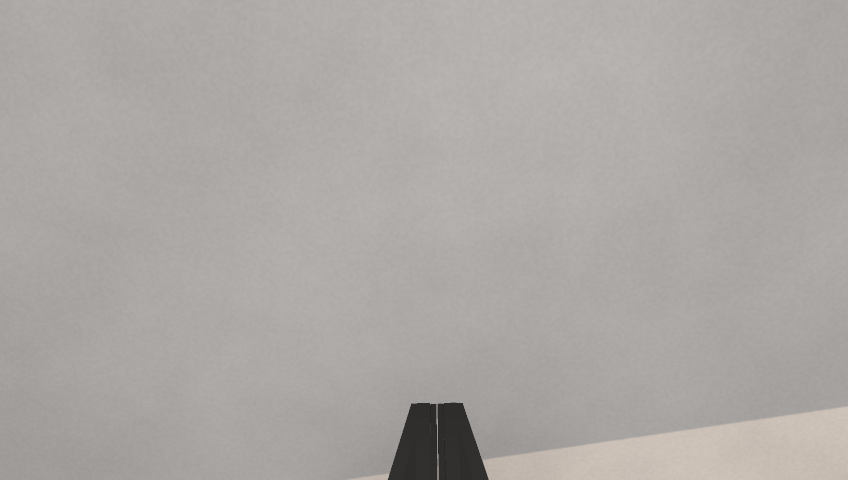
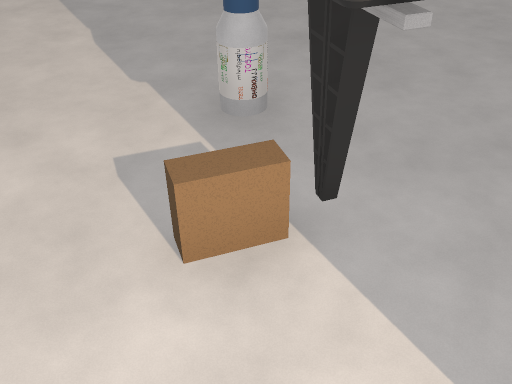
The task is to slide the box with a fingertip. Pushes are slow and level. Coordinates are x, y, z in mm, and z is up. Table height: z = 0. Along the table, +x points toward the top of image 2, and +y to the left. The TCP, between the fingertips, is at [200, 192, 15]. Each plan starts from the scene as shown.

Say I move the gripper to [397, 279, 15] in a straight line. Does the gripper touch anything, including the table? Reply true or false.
true

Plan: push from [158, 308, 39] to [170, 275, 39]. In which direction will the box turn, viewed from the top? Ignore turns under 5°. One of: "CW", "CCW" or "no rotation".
no rotation

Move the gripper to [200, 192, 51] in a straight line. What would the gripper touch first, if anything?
Nothing

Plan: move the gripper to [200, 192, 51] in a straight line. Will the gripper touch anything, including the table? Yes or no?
No

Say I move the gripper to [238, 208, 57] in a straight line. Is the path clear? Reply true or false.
true
